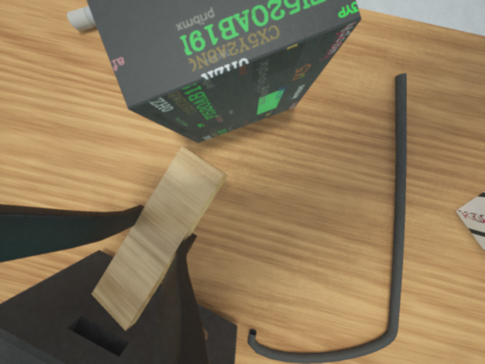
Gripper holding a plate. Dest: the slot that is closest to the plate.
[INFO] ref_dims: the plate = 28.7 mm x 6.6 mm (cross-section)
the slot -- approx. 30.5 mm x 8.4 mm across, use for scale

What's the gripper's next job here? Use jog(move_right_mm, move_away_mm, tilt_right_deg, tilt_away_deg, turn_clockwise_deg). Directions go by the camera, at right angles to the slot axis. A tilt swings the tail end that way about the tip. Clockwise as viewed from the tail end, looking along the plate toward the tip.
jog(0.1, -6.1, -4, 0, -15)
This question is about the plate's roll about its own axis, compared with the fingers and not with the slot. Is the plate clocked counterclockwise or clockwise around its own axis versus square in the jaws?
clockwise
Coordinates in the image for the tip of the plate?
(113, 308)
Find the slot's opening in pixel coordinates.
(99, 335)
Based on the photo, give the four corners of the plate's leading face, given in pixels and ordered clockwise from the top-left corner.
(91, 294), (102, 289), (134, 323), (125, 331)
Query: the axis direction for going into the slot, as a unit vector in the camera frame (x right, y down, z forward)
[-0.48, 0.87, 0.08]
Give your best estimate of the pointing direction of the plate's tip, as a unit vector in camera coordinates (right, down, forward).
[-0.54, 0.84, 0.05]
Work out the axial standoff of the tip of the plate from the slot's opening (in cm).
1.13
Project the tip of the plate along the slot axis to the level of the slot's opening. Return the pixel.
(104, 325)
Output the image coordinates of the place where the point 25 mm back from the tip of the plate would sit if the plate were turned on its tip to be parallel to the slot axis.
(132, 271)
